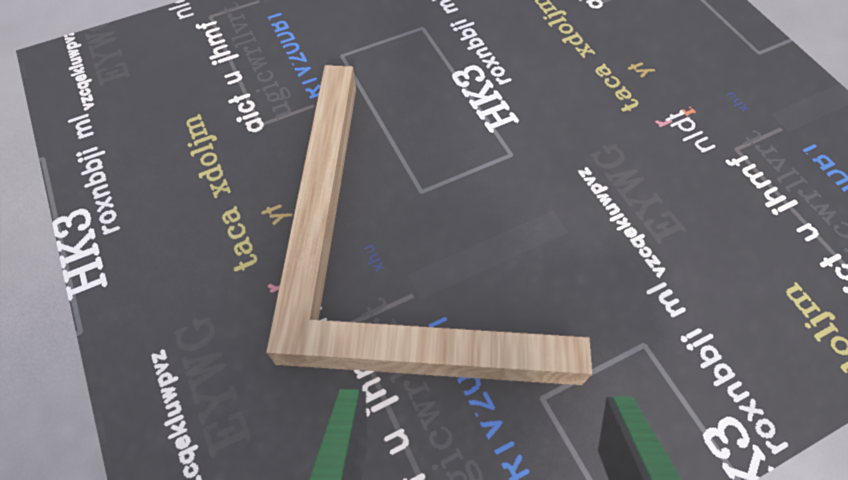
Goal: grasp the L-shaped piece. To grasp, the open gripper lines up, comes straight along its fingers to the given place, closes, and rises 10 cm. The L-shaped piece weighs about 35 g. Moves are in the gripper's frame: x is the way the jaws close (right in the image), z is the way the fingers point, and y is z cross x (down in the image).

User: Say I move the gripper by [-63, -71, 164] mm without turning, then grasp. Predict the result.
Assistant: It's held firmly, and lifts cleanly.

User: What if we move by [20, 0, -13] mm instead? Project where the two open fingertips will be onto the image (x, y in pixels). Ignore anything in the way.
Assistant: [443, 453] and [698, 460]

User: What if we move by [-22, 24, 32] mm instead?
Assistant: [313, 411] and [500, 416]

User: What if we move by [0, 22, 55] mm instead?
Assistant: [384, 370] and [553, 374]
